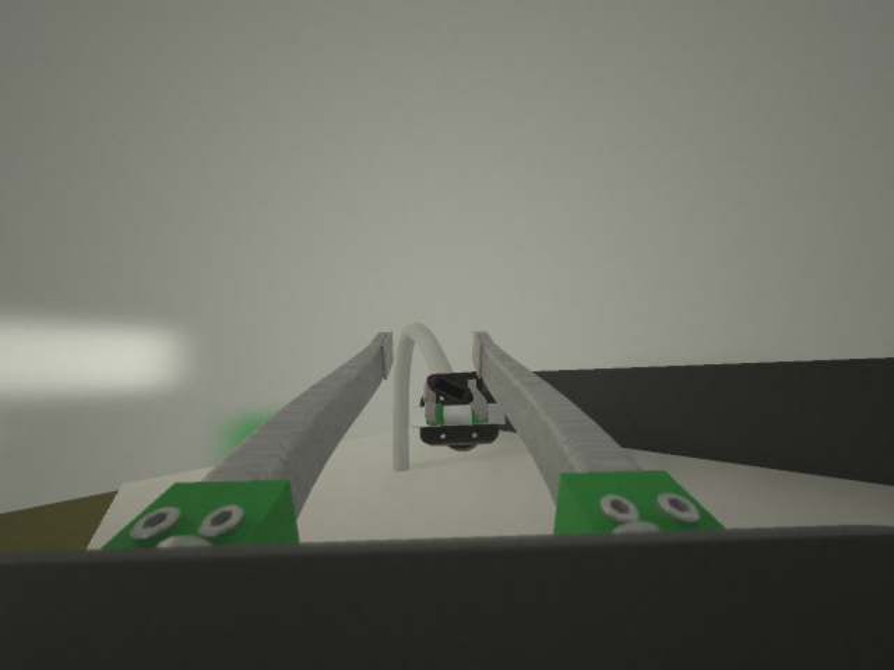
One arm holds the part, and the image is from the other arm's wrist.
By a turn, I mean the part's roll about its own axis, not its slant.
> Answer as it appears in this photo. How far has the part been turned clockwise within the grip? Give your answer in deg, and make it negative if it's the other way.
28
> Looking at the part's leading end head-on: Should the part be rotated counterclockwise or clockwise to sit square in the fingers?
Counterclockwise
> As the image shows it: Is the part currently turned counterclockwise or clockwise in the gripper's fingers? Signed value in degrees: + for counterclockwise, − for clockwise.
-28
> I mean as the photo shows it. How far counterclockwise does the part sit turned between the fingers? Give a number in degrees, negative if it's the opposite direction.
-28
